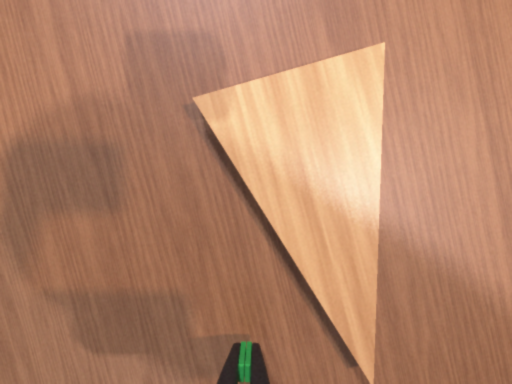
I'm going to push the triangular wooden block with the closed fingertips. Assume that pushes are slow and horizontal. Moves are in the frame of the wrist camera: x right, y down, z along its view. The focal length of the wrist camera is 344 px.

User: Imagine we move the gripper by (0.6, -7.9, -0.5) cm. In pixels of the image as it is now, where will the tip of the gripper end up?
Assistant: (260, 145)

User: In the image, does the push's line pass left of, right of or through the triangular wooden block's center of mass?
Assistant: Left of it

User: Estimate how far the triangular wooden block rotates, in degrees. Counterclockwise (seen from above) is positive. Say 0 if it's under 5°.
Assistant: -15
